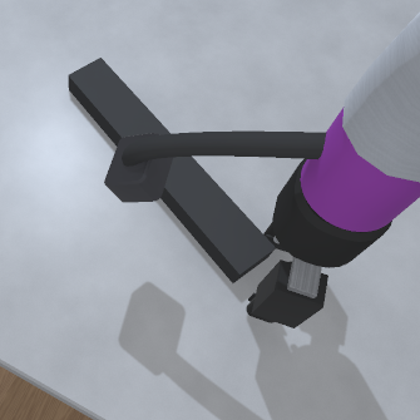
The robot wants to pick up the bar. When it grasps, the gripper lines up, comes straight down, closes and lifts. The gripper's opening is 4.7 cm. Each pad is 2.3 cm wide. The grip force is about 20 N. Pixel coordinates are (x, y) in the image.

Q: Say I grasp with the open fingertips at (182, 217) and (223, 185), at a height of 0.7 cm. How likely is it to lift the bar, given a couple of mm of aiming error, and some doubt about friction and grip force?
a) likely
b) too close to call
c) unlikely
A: b
